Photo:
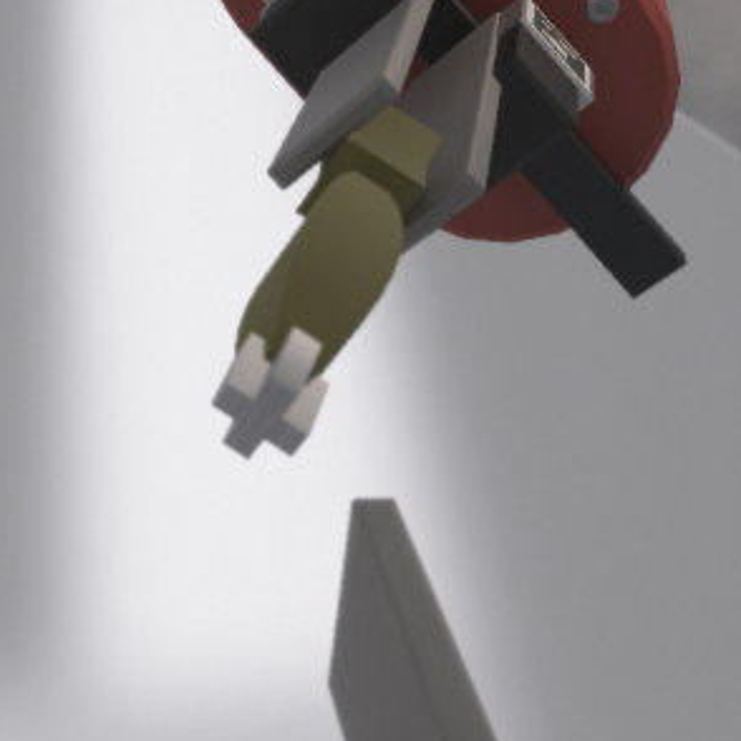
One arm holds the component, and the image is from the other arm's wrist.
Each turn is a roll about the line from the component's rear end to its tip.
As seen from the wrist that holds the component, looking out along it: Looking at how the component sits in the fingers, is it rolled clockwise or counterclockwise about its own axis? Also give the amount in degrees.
Clockwise, 16°

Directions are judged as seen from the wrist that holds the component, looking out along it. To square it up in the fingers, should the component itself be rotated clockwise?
No
